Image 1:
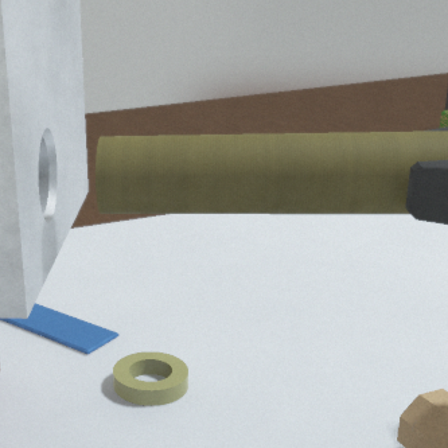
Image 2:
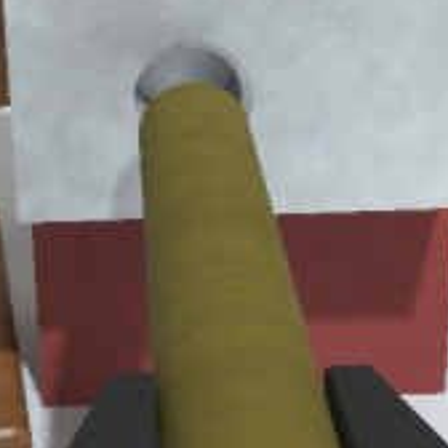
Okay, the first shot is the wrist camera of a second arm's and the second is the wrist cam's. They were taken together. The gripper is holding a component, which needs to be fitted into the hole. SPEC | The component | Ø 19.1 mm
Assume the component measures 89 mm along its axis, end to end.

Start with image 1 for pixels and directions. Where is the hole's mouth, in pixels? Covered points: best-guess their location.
[48, 175]
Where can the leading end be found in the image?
[101, 175]
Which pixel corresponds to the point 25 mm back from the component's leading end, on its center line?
[203, 174]
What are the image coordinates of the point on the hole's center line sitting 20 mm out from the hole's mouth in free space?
[127, 175]
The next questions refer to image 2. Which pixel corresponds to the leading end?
[194, 133]
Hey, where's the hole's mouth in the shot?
[188, 101]
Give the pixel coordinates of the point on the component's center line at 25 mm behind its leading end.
[206, 206]
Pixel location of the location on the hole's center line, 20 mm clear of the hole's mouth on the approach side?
[197, 151]
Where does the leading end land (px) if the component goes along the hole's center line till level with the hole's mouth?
[188, 101]
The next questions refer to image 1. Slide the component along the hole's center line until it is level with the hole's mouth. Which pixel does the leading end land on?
[48, 175]
